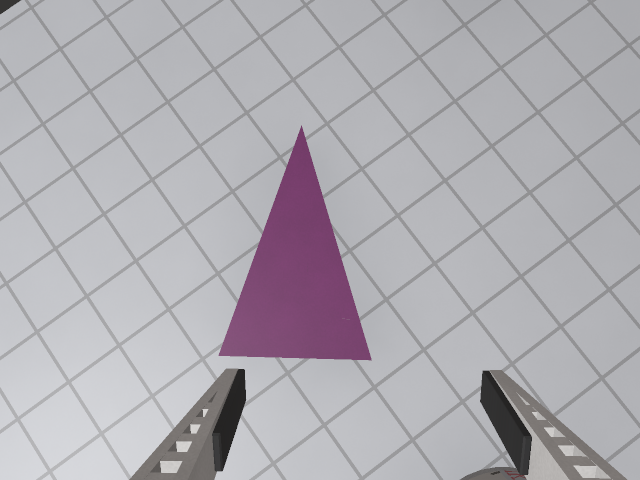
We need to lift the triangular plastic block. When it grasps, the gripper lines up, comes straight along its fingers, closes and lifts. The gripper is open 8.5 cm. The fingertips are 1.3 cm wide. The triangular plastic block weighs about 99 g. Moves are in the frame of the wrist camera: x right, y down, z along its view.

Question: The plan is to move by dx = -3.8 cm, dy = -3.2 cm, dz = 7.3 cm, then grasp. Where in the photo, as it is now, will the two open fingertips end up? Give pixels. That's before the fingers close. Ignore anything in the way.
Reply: [195, 278] and [358, 278]

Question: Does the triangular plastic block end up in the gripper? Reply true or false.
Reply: true

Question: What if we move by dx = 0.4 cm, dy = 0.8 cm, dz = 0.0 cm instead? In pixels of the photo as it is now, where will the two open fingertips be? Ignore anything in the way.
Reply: [257, 404] and [492, 406]

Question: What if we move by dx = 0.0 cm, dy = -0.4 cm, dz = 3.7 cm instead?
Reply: [259, 349] and [451, 349]

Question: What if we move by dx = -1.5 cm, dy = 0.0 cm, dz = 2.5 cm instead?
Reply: [220, 365] and [424, 366]

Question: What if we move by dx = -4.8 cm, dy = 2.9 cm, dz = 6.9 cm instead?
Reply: [174, 399] and [340, 400]
